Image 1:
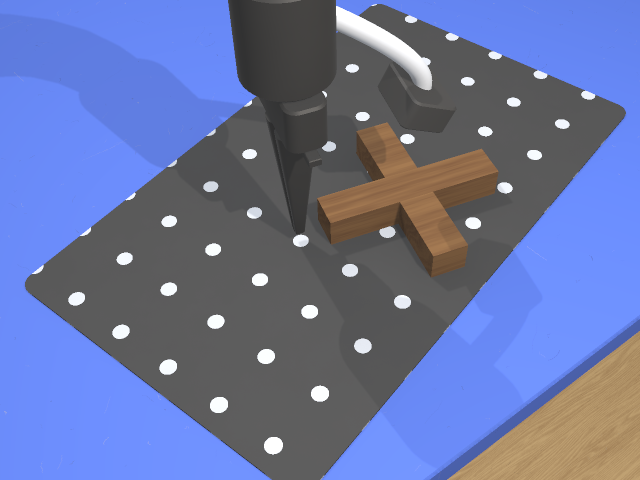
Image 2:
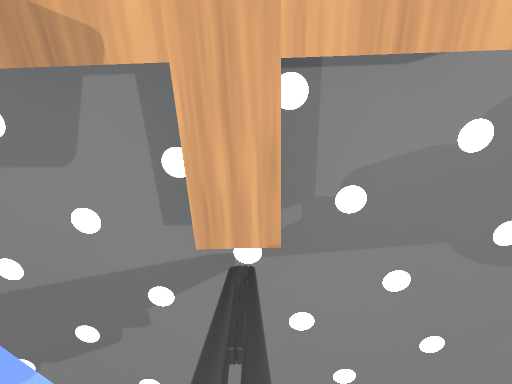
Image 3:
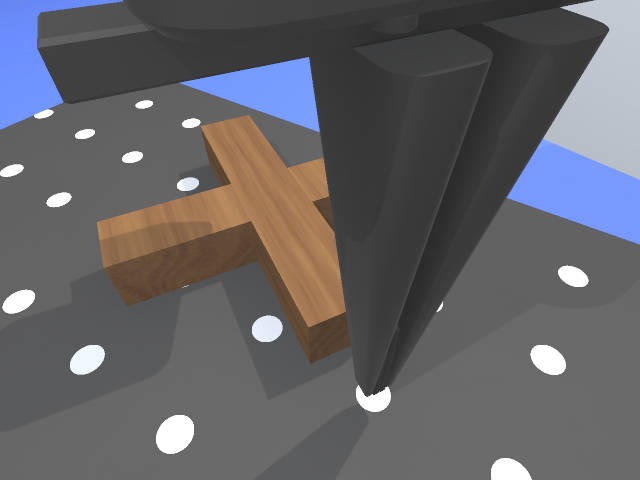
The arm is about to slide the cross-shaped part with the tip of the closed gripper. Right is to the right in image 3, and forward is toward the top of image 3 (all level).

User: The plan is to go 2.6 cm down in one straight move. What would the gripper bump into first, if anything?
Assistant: The table
